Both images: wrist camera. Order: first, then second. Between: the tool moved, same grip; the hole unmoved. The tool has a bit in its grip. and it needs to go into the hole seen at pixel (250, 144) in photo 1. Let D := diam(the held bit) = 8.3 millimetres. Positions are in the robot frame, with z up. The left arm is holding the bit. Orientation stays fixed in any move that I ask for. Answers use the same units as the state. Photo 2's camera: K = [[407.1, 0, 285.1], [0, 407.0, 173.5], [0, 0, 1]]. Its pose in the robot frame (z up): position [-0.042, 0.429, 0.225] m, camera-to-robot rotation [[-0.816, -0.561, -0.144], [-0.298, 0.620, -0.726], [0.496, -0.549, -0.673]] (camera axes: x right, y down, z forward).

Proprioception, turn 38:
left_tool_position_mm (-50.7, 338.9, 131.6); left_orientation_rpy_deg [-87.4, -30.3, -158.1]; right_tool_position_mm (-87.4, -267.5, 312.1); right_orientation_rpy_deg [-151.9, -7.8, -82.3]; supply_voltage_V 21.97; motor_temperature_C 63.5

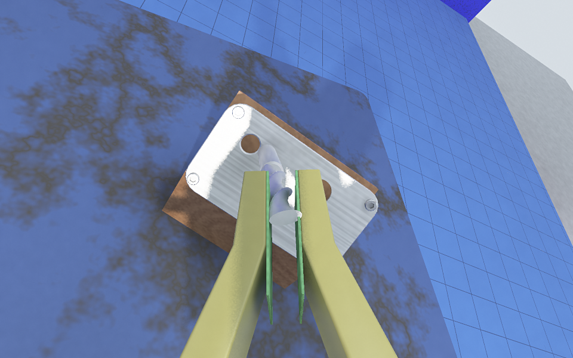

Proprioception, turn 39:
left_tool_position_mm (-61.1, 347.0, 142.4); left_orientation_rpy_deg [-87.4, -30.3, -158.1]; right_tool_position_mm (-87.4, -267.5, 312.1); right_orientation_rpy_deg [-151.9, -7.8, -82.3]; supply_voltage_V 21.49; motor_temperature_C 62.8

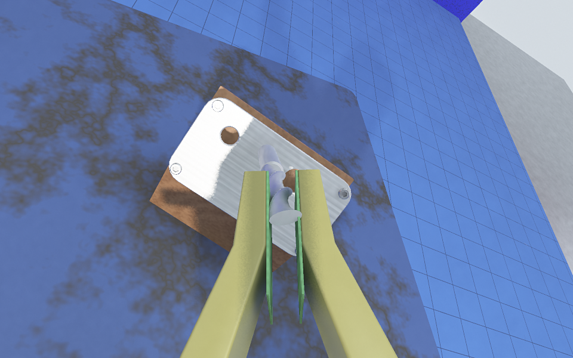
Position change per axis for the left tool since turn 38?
(-10.4, 8.1, 10.8)
